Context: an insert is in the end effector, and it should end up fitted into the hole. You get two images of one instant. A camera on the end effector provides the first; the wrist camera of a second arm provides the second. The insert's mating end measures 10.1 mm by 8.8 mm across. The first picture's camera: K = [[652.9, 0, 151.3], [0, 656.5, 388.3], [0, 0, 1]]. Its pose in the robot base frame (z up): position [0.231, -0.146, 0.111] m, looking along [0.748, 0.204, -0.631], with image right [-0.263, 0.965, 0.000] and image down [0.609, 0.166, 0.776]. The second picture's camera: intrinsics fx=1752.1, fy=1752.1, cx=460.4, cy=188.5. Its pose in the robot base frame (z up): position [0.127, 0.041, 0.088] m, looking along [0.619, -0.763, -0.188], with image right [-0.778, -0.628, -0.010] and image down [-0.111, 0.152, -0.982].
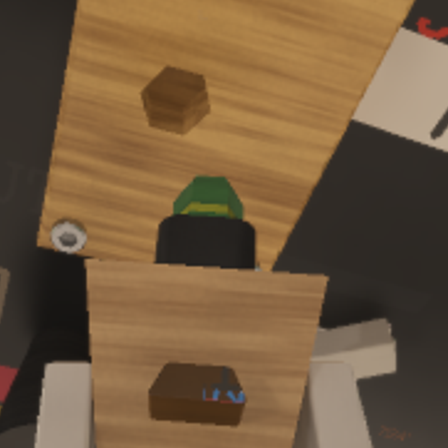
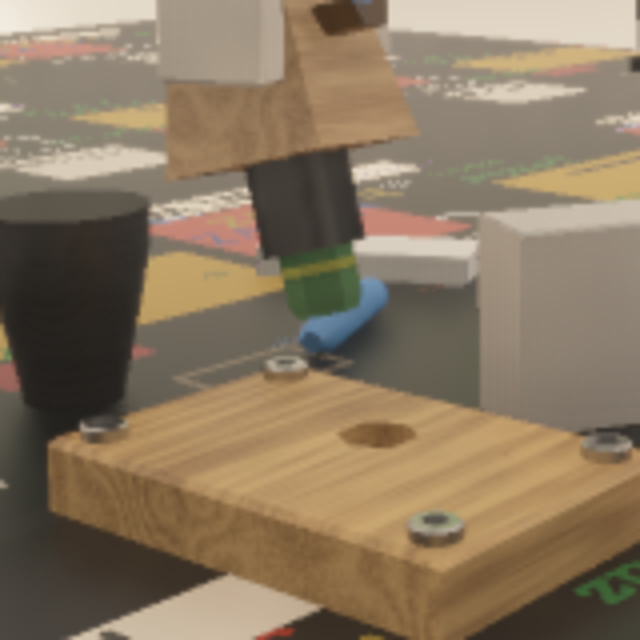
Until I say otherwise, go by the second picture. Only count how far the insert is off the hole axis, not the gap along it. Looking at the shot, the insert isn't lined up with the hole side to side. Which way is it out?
Left
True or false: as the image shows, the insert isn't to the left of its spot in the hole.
False
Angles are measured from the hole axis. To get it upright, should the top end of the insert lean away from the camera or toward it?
toward
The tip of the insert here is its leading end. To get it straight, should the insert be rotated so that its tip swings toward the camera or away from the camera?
Away from the camera
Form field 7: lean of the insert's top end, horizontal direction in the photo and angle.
Left, 10°
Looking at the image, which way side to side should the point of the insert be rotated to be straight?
Left
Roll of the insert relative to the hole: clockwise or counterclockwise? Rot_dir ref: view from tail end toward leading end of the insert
Counterclockwise
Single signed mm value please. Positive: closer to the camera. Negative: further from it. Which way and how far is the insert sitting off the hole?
2
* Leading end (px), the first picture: (209, 193)
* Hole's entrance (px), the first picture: (175, 102)
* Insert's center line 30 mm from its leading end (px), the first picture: (195, 378)
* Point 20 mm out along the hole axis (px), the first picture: (179, 174)
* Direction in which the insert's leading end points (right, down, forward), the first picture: [0.09, -0.90, 0.42]
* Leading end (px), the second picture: (328, 314)
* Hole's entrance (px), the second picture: (377, 434)
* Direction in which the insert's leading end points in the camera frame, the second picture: [0.20, 0.98, 0.00]
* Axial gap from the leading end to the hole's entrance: 0.018 m
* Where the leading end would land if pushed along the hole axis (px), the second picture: (331, 440)
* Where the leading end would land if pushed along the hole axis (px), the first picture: (203, 129)
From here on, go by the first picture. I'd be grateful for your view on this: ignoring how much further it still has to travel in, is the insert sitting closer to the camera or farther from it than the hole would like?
farther
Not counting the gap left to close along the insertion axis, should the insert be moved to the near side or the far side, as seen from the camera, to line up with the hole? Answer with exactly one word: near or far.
near
